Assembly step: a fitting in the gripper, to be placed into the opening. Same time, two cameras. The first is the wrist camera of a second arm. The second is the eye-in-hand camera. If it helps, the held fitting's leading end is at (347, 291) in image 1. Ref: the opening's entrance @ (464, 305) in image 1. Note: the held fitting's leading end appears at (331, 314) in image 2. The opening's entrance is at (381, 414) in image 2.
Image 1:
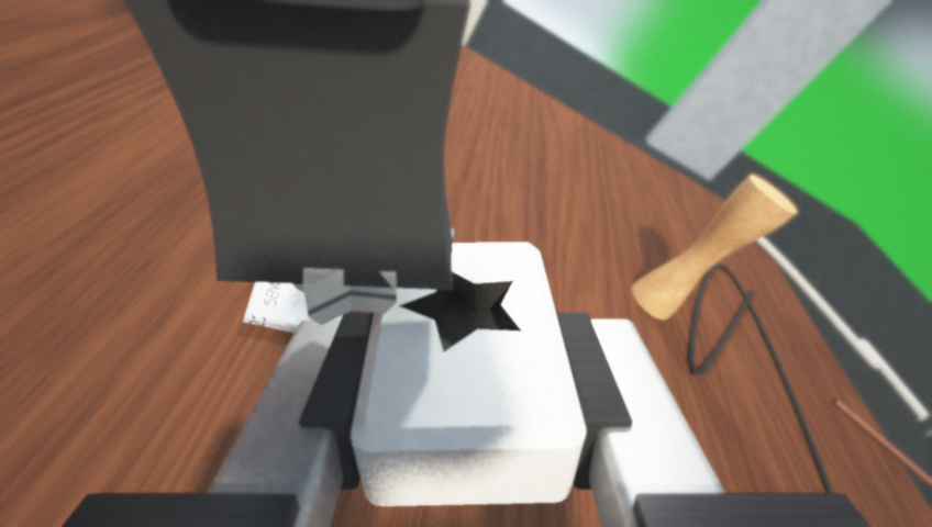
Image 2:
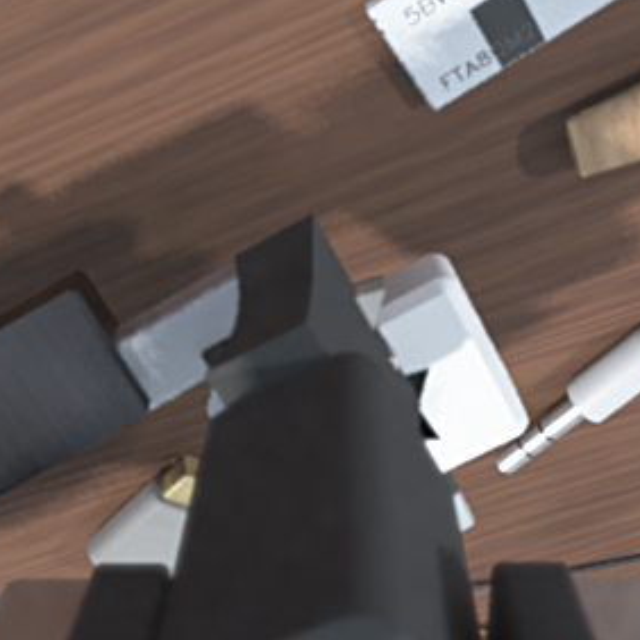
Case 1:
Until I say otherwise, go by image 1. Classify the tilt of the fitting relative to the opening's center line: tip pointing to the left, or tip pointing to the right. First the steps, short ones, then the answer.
Tip at (347, 291)
30 mm back along its center line: (327, 119)
If it were straight, that would be at (315, 116)
The difference has a component of 13.4 px to the right
At about 7.89 px/mm, that's 13.4 / 7.89 = 1.7 mm
Its tail end leans asin(1.7 / 30) = 3° that way, so its tip points to the left
=> left

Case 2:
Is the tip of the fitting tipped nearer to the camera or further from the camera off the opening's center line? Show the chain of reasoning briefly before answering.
If it were straight, the fitting would be seen about 51° from end-on
It's seen about 48° from end-on
Its tail end leans 51 - 48 = 3° nearer to the camera, so its tip points further from the camera
=> further

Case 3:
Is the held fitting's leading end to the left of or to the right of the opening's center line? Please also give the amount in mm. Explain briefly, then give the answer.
Tip at (347, 291), opening at (464, 305)
Gap along the axis ≈ 2.0 mm
Pushed straight in, it lands at (349, 300)
Its miss has a component of 114.5 px to the left
Scale that way ≈ 5.92 px/mm
Offset = 114.5 / 5.92 = 19.3 mm
=> 19.3 mm left

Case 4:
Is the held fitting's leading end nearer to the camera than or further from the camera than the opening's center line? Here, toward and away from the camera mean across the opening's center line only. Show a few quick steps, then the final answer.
Image 1: tip at (347, 291), opening at (464, 305)
Image 2: tip at (331, 314), opening at (381, 414)
Let g be the gap along the axis, d the offset away from image 1's camera, and s the offset to the right in image 1
s ≈ -19.3 mm
In image 1 it looks 2.2 mm out along the axis: 0.75 g + 0.65 d + 0.11 s = 2.2
In image 2 it looks -5.8 mm across the axis (right is positive): 0.87 d + 0.49 s = -5.8
Solving: g = 2.1 mm, d = 4.2 mm
=> further
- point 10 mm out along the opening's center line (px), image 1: (465, 257)
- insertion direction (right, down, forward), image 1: [0.00, 0.80, 0.59]
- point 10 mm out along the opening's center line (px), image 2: (384, 440)
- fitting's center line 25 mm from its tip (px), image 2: (331, 387)
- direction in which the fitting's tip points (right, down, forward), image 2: [0.01, -0.49, 0.87]
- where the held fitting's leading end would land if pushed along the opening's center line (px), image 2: (331, 310)
